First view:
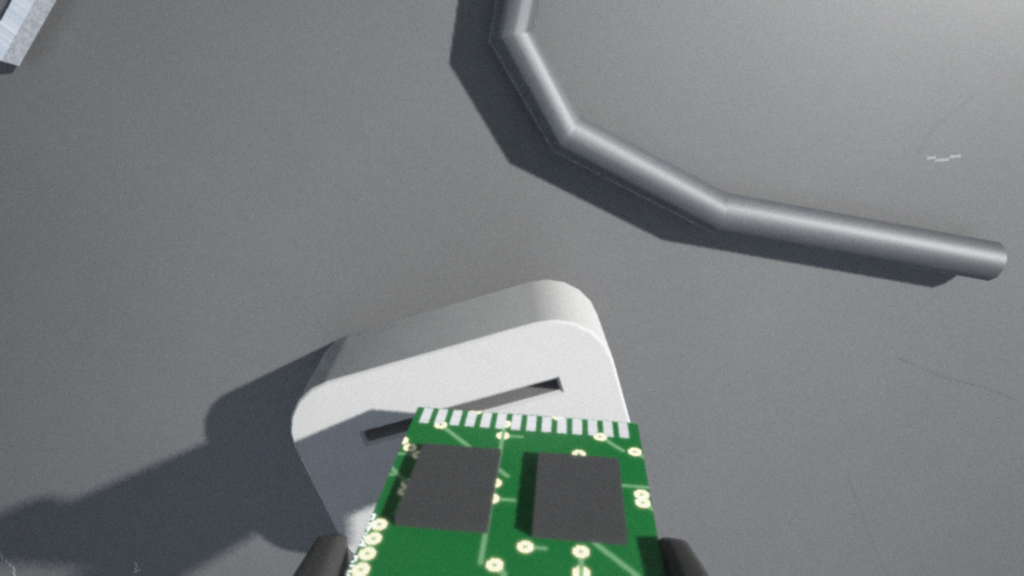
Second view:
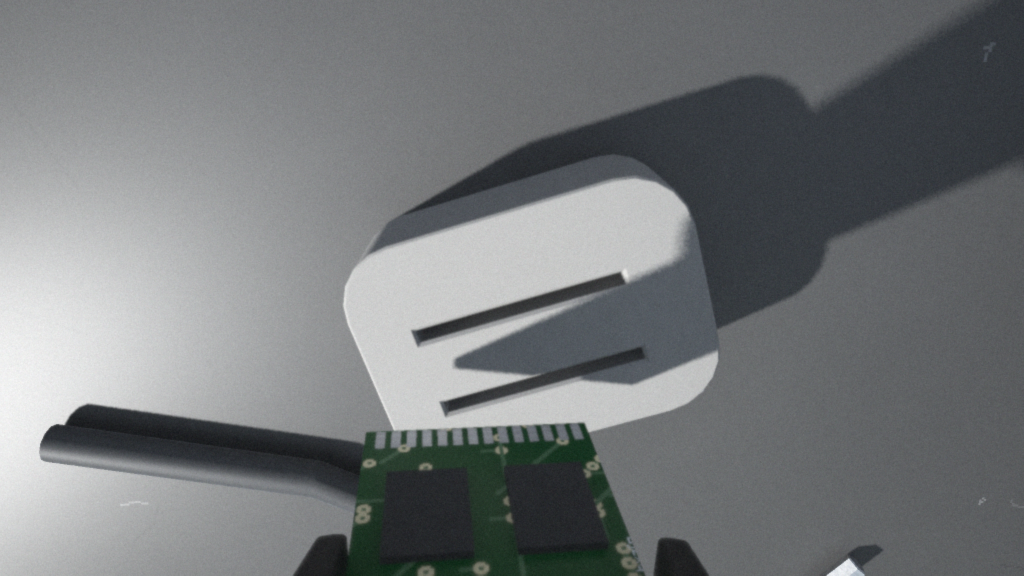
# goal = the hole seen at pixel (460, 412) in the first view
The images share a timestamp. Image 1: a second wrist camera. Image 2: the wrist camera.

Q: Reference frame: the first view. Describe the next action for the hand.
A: Swing the gripped workpiece's back end 6° right, pivoting on its leading end. Turn it 19° counterclockwise, as seen from its back end. Move the gripped workpiece 9.3 mm left and 3.6 mm farther from the camera. Then guide it straight in.
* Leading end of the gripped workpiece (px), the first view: (526, 419)
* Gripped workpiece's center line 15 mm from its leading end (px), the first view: (517, 489)
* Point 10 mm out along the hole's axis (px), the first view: (456, 452)
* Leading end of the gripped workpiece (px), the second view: (477, 431)
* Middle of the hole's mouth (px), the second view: (543, 381)
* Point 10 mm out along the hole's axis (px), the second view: (548, 419)
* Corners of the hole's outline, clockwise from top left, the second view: (443, 403), (642, 348), (645, 360), (447, 414)
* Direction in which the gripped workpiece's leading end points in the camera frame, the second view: [-0.12, -0.38, 0.92]
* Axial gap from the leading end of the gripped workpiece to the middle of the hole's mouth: 7.3 mm
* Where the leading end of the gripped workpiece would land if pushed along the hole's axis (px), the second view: (478, 402)
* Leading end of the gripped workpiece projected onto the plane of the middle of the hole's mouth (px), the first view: (524, 391)

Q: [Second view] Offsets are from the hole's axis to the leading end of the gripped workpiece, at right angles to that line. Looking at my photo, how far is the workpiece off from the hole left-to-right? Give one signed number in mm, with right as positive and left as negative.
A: -9.5 mm

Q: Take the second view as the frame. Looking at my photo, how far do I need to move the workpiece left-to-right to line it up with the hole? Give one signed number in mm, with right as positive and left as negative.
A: +9.5 mm
